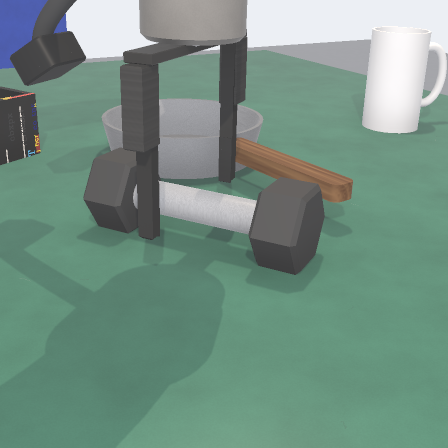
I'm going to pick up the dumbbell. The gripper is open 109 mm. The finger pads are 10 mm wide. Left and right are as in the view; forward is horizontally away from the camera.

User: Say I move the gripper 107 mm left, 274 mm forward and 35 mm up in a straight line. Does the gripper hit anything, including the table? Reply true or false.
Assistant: true
